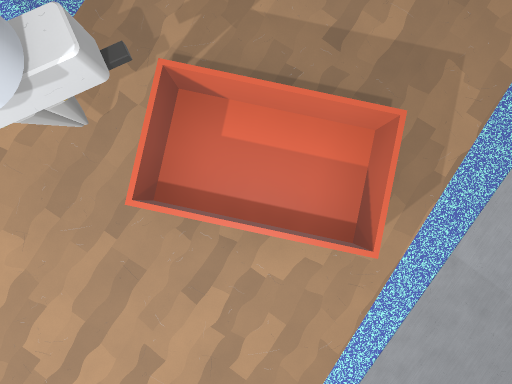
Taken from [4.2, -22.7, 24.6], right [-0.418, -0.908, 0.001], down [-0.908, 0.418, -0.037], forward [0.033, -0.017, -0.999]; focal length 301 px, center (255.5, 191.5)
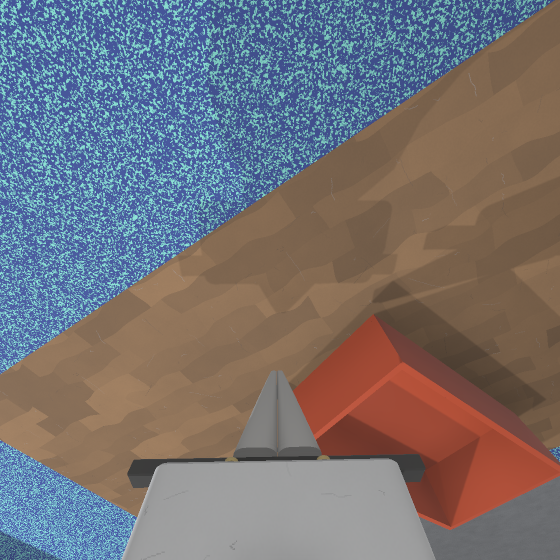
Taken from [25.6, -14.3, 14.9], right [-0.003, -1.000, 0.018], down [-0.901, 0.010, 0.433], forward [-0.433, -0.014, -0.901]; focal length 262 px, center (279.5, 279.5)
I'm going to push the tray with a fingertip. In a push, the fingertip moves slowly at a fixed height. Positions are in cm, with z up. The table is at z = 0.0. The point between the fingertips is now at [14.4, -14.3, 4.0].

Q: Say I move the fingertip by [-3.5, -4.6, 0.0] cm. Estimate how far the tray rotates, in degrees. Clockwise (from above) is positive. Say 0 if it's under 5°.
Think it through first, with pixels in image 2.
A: The push goes from [276, 376] to [351, 416].
In image 2, it goes mostly right.
The center of mass is at [411, 424]. Projected to the push's height, it's at [427, 456].
The push's line passes through the center of mass.
Pushing right, through the center of mass, slides it with almost no turn.
Answer: 0

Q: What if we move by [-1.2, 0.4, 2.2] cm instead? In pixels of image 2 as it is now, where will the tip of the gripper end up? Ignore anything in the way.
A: [269, 426]

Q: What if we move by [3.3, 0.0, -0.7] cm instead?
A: [276, 319]

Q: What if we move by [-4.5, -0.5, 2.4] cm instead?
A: [286, 469]
